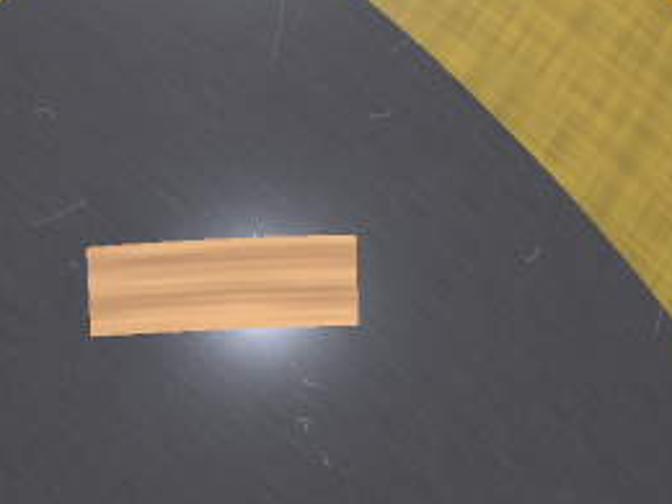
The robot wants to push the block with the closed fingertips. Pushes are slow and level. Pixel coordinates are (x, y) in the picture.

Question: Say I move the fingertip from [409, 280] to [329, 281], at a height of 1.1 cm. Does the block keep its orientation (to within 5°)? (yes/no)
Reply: yes
